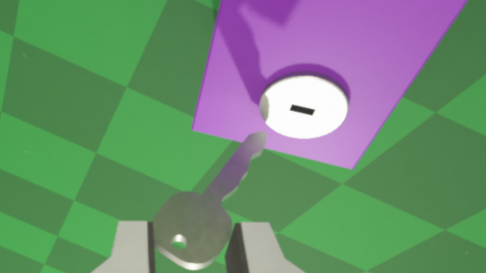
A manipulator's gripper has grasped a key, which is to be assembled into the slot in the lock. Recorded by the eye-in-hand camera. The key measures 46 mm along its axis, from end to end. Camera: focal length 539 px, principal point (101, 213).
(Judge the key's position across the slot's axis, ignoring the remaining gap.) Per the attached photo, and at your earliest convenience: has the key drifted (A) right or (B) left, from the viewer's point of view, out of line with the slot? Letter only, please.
B

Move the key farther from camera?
No

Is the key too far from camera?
Yes

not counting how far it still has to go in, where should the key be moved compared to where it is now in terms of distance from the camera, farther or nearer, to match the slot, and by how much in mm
nearer, 8 mm

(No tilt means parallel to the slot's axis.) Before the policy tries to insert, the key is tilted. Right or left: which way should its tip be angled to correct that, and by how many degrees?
Left, 21 degrees

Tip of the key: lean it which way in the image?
Left

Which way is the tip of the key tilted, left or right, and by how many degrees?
Right, 21 degrees

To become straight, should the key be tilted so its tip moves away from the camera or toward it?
It should be tilted so its tip moves away from the camera.

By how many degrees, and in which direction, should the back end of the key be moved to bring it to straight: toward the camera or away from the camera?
3°, toward the camera

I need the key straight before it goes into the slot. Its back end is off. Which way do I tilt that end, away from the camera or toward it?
Toward the camera.
